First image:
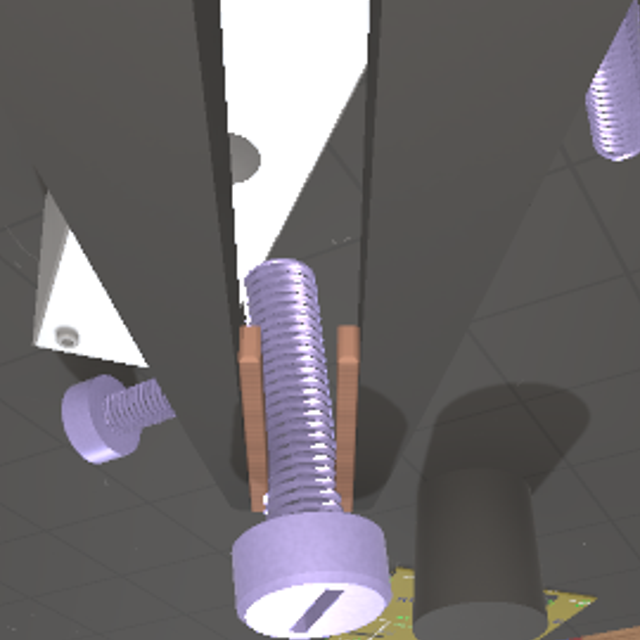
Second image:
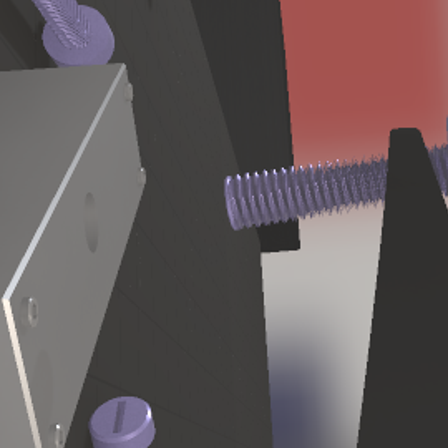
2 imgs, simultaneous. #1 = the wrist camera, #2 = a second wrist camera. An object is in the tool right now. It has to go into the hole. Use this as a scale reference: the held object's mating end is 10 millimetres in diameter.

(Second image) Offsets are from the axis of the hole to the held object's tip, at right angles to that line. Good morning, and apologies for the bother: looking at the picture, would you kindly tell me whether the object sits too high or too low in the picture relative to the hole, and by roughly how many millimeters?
Too high, by 1.3 mm
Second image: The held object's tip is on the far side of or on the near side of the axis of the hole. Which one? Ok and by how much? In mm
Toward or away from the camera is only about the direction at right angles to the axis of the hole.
near side, 10.8 mm
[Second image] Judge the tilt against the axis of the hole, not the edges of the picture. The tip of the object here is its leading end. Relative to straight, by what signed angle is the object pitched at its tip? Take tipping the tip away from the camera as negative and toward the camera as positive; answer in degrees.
-4.2°
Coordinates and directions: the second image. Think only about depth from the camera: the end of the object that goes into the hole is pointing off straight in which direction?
Away from the camera
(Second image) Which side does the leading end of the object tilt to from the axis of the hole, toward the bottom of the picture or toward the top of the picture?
down
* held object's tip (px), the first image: (278, 279)
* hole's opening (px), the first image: (223, 159)
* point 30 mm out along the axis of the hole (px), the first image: (218, 331)
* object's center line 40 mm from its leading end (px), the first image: (308, 546)
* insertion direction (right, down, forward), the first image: [0.00, -0.93, 0.36]
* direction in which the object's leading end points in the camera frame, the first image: [-0.10, -0.93, 0.37]
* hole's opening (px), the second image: (91, 222)
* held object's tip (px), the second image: (230, 203)
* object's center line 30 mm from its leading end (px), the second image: (399, 177)
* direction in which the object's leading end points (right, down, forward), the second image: [-0.99, 0.15, -0.02]
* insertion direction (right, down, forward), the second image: [-0.99, 0.08, -0.09]
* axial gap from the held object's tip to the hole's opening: 26.4 mm
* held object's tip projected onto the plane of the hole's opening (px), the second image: (76, 216)
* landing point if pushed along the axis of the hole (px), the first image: (280, 125)
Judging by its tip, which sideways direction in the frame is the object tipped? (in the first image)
Left
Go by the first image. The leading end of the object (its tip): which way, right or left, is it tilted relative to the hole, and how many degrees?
Left, 5.7°
